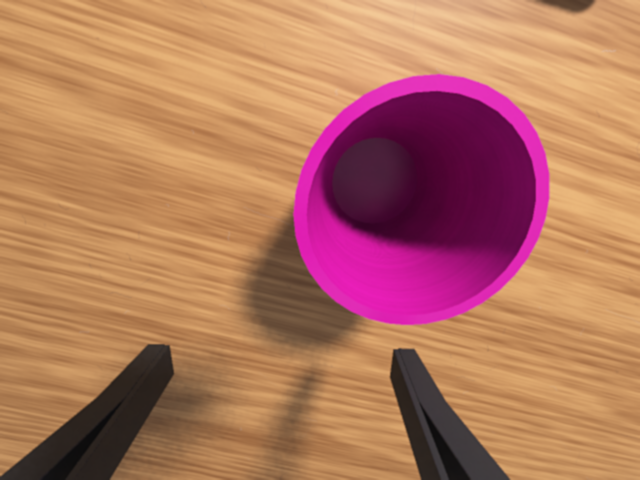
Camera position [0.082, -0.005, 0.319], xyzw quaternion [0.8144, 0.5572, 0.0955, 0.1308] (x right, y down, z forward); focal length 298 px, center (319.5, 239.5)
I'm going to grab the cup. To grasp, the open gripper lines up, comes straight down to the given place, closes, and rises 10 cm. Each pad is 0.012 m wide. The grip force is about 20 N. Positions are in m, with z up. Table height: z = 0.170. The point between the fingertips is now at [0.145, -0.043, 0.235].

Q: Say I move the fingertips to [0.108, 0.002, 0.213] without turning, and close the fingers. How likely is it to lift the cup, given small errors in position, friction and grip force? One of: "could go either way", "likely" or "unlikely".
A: unlikely

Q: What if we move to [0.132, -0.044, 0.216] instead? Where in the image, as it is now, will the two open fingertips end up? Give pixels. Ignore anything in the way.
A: [173, 300] and [365, 304]

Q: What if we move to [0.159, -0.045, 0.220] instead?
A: [201, 359] and [386, 362]
